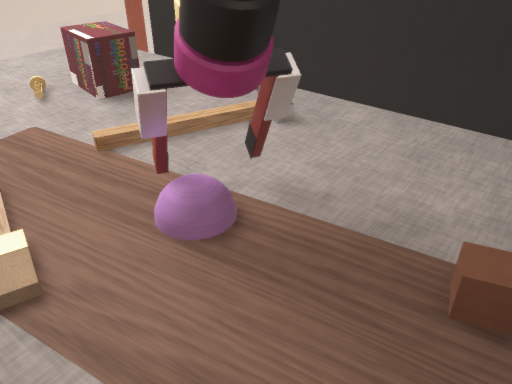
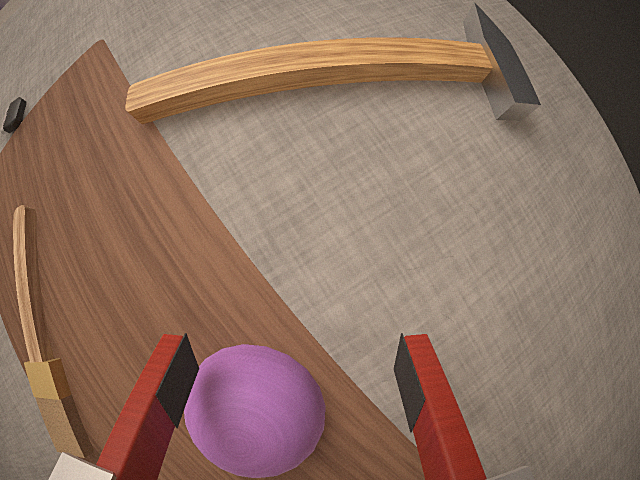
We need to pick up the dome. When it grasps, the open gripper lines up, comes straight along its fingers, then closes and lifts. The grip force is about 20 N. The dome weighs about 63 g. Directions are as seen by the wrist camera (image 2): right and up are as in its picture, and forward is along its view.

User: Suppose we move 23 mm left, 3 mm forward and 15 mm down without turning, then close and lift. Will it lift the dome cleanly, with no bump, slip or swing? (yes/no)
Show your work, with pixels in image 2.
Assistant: Open fingertips: (154, 373) and (337, 384)
Their height above the table: 29 mm
Way in: clear.
The fingers overlap it by 12 mm from their tips.
They meet a corner or a slope.
That's too steep for friction to hold.
Answer: no

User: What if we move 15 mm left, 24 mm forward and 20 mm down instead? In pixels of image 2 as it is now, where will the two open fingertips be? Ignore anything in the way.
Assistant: (188, 368) and (350, 373)

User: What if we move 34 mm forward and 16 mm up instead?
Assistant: (218, 297) and (380, 296)
